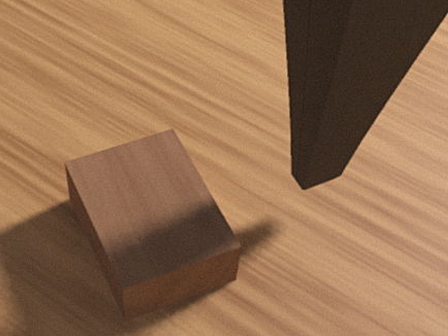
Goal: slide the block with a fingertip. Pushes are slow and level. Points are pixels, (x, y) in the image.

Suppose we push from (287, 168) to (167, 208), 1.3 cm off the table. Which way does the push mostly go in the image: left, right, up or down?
left

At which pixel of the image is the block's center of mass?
(149, 220)

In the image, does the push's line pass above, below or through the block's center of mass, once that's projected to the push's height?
Through it

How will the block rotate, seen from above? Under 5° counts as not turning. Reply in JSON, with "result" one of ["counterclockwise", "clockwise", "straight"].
{"result": "straight"}
